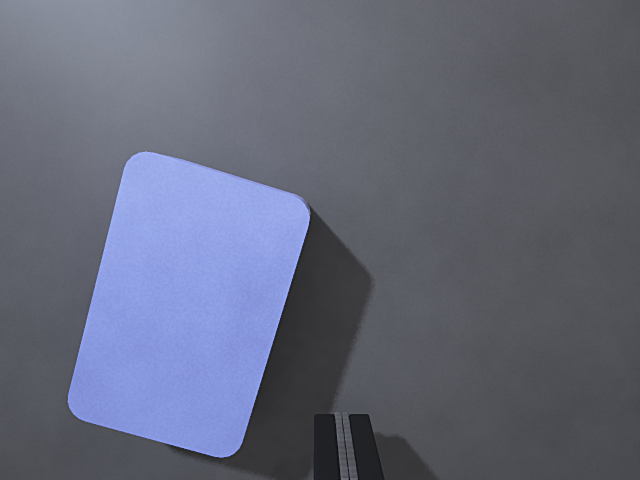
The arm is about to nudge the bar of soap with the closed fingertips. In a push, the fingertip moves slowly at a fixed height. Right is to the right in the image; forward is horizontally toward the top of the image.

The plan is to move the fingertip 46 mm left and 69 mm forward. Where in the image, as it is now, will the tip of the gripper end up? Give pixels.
[204, 246]

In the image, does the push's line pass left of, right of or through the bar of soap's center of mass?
Right of it

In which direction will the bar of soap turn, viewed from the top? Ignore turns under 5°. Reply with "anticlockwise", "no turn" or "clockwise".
anticlockwise

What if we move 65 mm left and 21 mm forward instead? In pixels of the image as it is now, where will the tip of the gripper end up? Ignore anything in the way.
[152, 382]

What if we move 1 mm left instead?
[338, 438]

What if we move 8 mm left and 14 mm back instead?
[317, 475]
